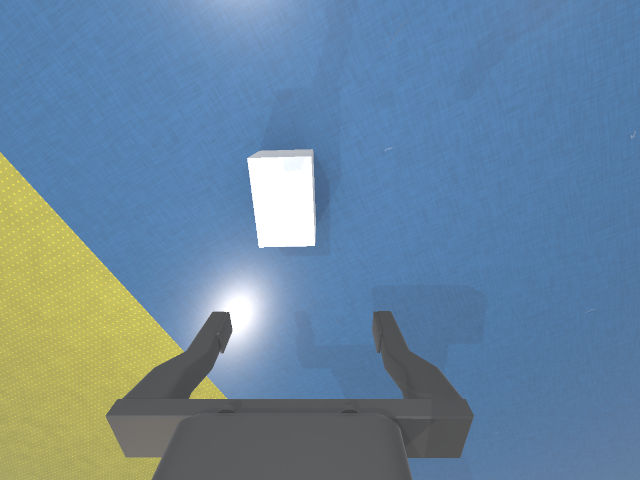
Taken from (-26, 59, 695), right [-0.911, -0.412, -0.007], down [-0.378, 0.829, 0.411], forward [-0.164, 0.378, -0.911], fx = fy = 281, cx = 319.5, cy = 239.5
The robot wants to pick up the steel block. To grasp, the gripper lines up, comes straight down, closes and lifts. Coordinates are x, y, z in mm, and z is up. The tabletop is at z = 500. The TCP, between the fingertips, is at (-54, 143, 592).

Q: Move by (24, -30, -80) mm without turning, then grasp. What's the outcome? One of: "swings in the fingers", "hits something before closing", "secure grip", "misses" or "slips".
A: secure grip

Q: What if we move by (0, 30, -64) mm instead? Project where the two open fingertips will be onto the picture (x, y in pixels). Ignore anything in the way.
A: (245, 291) and (337, 290)

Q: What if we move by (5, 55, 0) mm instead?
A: (191, 393) and (313, 393)

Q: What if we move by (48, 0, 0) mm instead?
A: (123, 284) and (273, 283)

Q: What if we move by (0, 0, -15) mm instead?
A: (240, 300) and (367, 300)

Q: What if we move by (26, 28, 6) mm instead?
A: (154, 354) and (295, 354)

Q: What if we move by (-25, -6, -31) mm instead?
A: (292, 290) and (407, 290)

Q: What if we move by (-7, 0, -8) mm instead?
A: (249, 315) and (382, 314)

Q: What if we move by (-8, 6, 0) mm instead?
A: (243, 336) and (381, 336)
